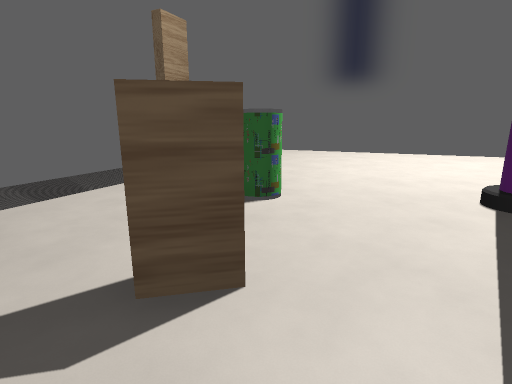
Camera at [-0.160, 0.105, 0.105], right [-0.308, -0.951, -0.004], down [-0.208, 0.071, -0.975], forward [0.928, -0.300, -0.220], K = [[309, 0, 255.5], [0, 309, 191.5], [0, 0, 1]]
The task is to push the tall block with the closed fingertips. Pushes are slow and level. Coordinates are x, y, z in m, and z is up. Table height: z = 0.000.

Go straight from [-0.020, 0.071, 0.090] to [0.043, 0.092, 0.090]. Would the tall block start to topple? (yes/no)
yes

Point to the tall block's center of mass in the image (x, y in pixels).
[187, 189]
